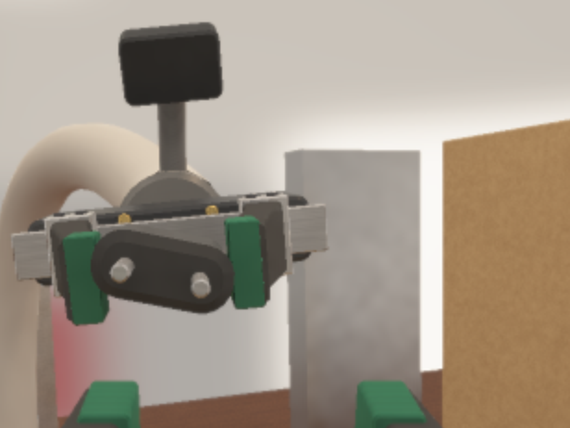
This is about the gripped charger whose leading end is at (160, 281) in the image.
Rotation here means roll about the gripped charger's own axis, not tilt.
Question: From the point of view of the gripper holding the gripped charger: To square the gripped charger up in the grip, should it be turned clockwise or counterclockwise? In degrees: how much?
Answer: 16.6° clockwise

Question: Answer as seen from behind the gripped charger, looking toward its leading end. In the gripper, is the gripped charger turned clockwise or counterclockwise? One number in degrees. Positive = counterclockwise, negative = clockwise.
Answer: +16.6
